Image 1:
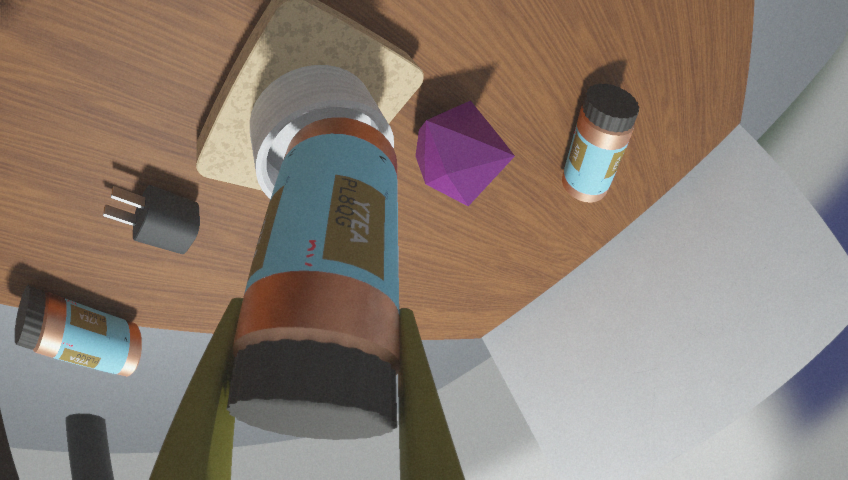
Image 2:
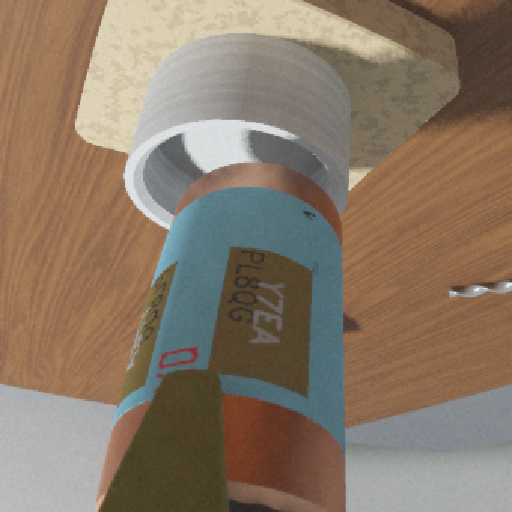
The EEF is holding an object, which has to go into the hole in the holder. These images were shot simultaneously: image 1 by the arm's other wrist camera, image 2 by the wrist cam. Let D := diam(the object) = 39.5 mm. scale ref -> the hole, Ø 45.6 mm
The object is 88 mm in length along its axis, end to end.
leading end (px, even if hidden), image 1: (341, 161)
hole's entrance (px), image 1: (327, 161)
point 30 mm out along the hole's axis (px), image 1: (349, 220)
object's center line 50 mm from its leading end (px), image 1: (324, 280)
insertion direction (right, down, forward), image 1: [-0.40, -0.76, 0.51]
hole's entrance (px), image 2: (235, 193)
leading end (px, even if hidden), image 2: (258, 228)
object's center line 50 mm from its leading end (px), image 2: (232, 407)
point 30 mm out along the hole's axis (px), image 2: (221, 310)
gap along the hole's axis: 8.0 mm
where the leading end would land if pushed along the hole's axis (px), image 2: (261, 200)
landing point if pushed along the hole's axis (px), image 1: (335, 148)
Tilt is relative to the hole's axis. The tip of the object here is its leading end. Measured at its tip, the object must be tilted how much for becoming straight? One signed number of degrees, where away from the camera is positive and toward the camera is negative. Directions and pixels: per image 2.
-21°
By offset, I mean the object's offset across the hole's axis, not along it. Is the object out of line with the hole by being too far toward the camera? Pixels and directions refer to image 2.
No
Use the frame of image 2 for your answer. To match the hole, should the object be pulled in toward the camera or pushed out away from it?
Pulled in
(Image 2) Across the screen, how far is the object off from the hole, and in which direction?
6.4 mm to the right
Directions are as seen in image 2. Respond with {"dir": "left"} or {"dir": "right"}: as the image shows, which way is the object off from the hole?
{"dir": "right"}
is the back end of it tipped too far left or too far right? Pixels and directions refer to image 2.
left
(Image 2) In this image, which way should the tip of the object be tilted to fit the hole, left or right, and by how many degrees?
Left, 3 degrees
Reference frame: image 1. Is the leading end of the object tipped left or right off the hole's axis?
right
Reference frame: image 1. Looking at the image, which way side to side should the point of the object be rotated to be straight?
Left
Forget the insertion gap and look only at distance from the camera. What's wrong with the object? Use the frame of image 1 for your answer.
Too close to the camera.
